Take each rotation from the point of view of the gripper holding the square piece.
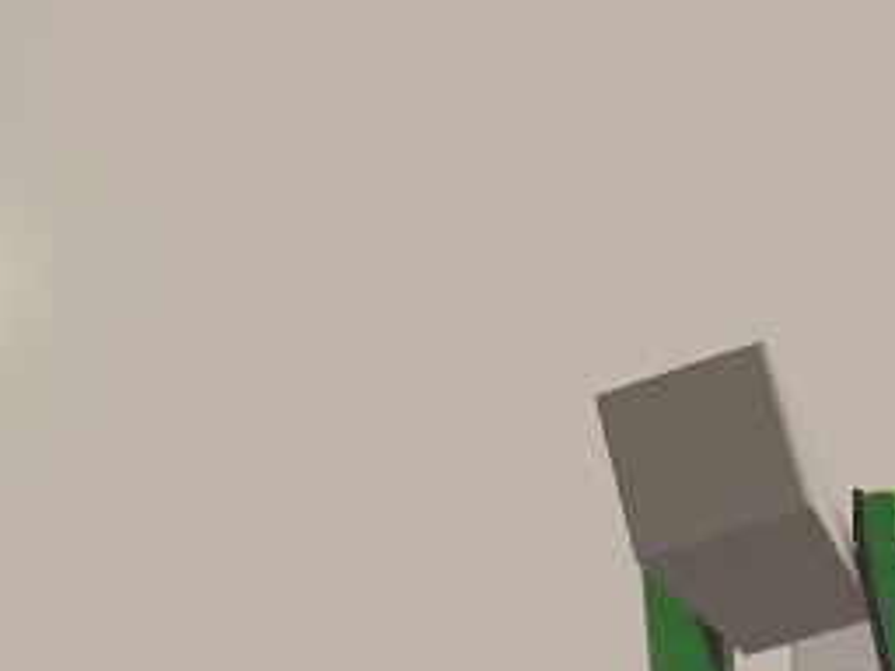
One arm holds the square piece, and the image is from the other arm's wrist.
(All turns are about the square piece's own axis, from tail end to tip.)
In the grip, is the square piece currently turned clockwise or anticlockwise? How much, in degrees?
12° clockwise
